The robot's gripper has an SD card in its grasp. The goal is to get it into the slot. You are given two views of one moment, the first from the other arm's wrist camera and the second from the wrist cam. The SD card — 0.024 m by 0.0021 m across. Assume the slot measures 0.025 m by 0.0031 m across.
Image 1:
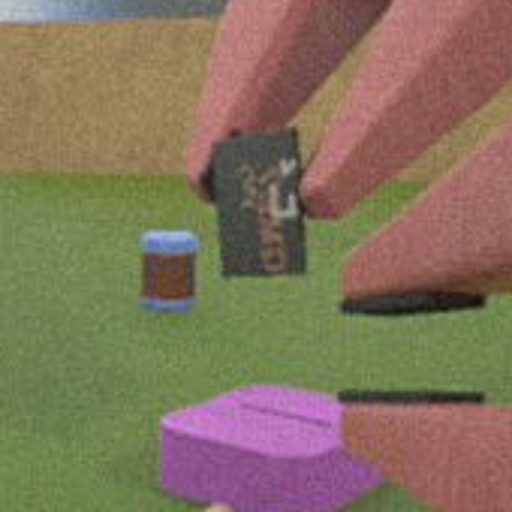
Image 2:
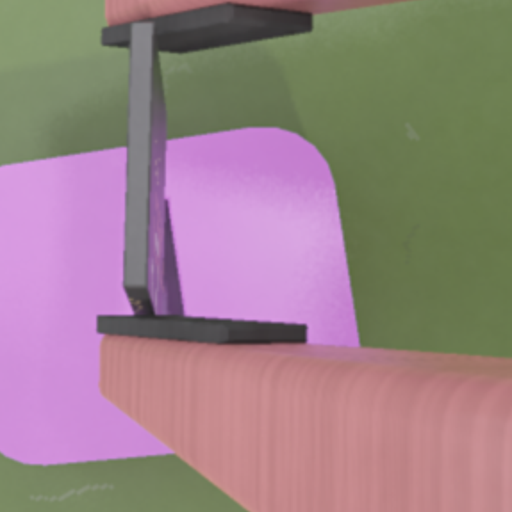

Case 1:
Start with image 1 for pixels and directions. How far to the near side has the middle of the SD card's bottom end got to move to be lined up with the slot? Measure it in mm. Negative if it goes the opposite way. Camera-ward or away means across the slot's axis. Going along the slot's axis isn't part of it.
+4
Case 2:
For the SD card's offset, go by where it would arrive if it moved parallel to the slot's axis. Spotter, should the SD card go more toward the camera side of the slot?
Yes
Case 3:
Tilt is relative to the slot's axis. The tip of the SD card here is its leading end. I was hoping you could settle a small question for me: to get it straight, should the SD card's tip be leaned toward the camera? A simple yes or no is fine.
No
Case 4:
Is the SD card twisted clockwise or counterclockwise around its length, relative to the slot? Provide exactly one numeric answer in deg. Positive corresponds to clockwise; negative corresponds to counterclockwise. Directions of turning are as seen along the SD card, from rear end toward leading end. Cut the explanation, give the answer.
+9
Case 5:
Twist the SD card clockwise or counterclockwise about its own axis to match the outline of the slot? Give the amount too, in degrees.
Counterclockwise, 9°
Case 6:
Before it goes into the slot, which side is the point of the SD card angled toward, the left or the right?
It's angled toward the right.
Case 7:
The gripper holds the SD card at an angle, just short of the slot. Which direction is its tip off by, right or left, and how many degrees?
Right, 7 degrees
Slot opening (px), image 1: [284, 414]
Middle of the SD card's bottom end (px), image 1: [263, 276]
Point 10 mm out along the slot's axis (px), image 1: [286, 372]
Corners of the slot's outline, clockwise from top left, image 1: [235, 405], [242, 402], [336, 423], [329, 426]
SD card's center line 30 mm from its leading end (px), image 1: [253, 143]
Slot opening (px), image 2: [169, 295]
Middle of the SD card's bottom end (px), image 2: [154, 224]
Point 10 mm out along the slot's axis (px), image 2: [167, 295]
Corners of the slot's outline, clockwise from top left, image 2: [142, 202], [167, 198], [196, 391], [170, 393]
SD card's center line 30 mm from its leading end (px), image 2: [140, 157]
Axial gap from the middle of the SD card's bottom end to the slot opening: 32 mm
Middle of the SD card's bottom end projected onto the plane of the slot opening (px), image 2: [163, 235]
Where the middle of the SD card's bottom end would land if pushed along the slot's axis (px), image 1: [256, 407]
